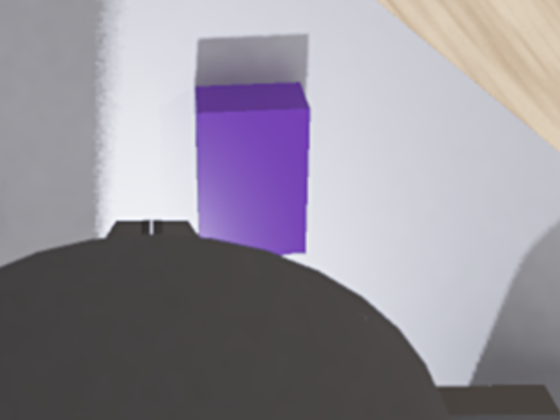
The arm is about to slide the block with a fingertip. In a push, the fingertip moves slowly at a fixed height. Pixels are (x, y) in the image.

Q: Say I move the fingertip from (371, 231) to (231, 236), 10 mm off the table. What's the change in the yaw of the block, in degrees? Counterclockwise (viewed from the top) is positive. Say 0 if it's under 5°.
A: -43
